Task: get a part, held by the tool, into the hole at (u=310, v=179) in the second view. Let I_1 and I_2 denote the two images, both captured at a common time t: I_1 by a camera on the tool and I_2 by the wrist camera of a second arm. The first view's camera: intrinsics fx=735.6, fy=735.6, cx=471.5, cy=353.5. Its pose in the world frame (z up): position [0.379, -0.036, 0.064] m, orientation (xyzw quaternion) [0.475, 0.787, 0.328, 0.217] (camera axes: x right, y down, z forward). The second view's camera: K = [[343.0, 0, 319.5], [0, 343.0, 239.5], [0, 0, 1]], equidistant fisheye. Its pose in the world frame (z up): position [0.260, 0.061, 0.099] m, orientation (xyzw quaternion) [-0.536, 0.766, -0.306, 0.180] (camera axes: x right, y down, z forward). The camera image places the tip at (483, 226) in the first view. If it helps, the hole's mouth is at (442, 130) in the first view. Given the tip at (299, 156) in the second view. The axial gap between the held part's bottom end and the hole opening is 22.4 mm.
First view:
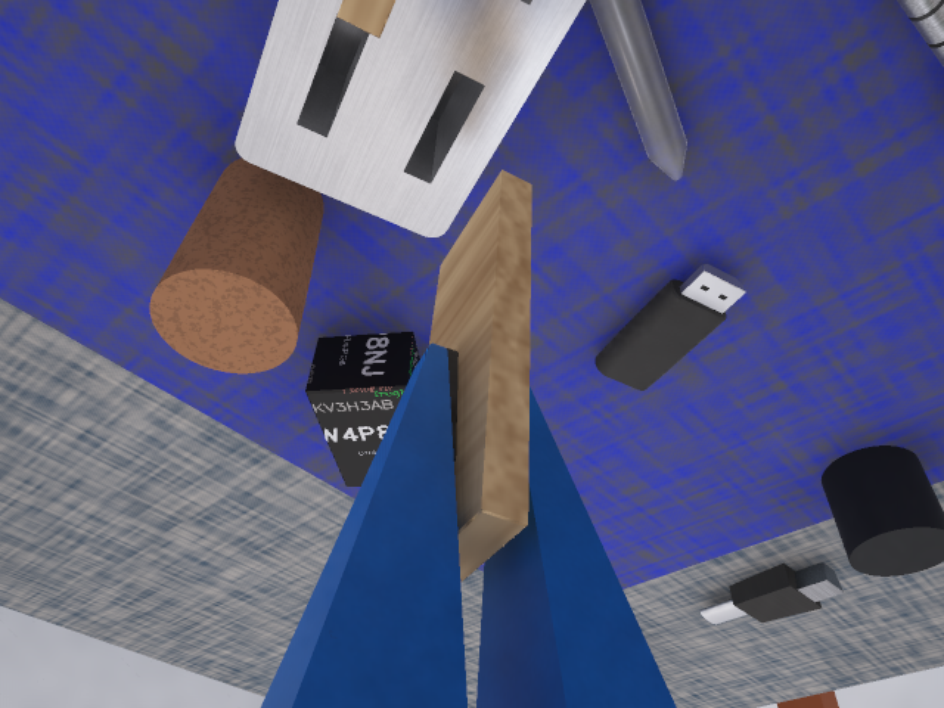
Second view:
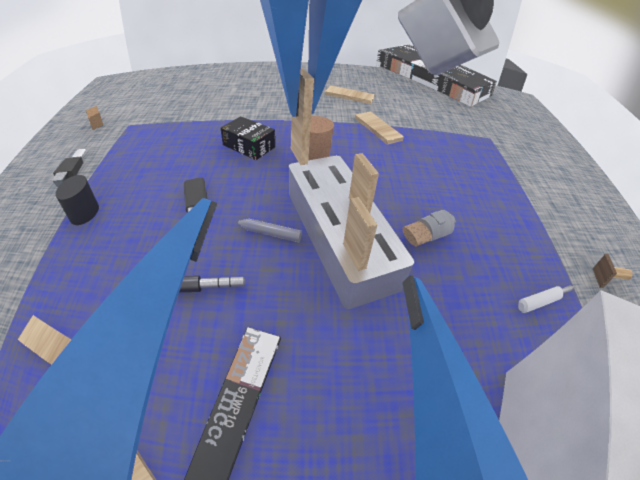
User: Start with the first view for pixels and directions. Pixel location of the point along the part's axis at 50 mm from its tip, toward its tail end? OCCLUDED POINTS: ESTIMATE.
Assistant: (462, 480)

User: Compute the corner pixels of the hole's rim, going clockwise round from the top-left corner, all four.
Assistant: (454, 70), (485, 85), (430, 184), (402, 171)

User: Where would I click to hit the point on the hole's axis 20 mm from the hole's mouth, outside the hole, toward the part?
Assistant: (435, 193)

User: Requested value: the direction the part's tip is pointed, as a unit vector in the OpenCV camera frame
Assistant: [0.06, -0.72, 0.69]

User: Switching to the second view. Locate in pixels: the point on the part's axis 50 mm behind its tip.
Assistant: (302, 88)

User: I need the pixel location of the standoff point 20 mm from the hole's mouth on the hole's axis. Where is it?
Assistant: (311, 157)

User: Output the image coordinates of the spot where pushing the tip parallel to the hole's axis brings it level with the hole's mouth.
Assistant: (298, 181)

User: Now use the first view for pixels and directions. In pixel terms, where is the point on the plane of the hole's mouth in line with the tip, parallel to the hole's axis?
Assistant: (485, 153)

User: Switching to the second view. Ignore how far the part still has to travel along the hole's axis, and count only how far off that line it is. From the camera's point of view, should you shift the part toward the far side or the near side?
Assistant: The far side

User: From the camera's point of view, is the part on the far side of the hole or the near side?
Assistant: The near side

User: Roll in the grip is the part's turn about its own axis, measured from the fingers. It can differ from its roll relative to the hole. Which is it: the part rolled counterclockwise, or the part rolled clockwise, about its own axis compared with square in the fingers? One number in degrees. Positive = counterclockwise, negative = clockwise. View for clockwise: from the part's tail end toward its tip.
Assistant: 0

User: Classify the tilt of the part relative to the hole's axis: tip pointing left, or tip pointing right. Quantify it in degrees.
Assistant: left, 1°

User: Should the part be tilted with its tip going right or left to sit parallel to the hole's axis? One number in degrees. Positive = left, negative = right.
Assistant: -1

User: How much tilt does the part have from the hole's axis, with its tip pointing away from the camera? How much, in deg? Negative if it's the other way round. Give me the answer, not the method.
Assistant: -1

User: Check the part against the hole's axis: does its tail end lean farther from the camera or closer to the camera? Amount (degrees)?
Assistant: farther, 1°

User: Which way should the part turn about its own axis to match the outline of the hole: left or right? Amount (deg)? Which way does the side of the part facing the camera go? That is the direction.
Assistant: 0°

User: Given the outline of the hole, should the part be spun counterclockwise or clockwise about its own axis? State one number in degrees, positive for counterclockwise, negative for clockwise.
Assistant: 0

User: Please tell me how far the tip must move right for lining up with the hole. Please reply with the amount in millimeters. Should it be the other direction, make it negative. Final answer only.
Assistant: 9

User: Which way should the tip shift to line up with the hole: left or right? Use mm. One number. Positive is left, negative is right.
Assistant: -9
